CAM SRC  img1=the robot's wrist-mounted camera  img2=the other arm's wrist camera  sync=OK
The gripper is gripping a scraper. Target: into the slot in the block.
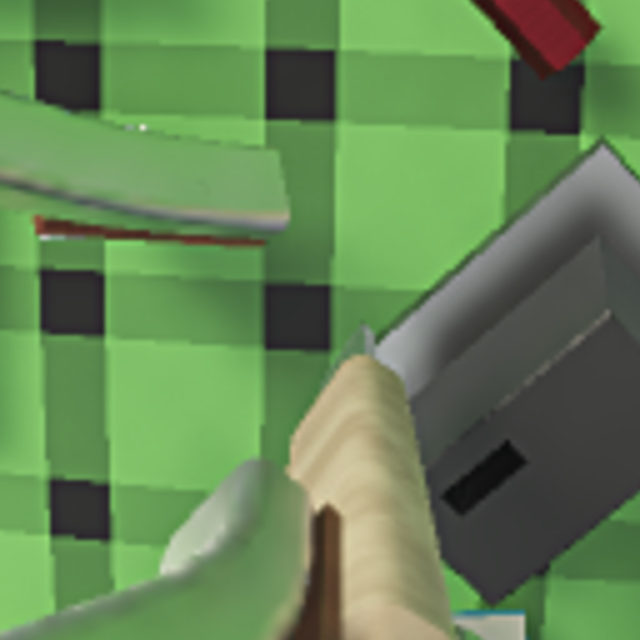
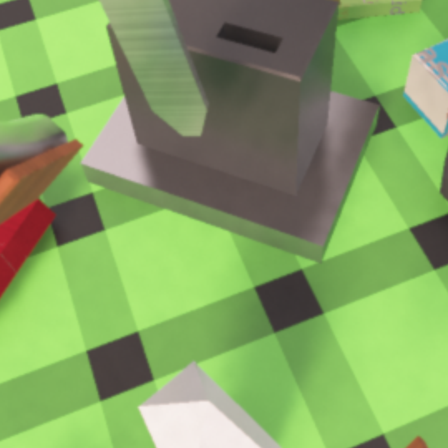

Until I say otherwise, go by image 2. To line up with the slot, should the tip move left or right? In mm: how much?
right, 13.5 mm
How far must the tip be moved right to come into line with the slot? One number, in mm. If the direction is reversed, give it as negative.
13.5
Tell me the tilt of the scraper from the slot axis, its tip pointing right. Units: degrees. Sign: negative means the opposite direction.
10
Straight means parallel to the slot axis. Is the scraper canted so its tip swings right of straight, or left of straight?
Right
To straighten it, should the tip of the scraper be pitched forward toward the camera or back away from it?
The tip should be pitched back away from the camera.
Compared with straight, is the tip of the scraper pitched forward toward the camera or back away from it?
The tip is pitched forward toward the camera.
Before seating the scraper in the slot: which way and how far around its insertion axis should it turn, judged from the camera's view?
clockwise 12°
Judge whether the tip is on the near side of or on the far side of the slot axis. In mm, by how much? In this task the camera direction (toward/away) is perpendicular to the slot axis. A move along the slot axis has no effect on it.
near side, 26.6 mm
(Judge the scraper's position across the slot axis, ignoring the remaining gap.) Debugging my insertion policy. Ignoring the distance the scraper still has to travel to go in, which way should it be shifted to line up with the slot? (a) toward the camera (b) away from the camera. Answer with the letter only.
b
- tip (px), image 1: x=346, y=347
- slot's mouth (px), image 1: x=484, y=478
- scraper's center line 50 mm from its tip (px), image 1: x=348, y=423
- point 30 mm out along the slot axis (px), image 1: x=475, y=566
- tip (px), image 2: x=192, y=134
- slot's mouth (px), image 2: x=249, y=37
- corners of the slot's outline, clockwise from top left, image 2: x=224, y=22, x=283, y=37, x=275, y=53, x=215, y=37
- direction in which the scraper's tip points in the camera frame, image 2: [0.24, 0.60, 0.76]
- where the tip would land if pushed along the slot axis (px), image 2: x=193, y=140
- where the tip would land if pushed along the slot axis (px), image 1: x=348, y=343
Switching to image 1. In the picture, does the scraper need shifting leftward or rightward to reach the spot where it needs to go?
It needs shifting rightward.
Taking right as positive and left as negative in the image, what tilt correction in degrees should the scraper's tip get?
6°
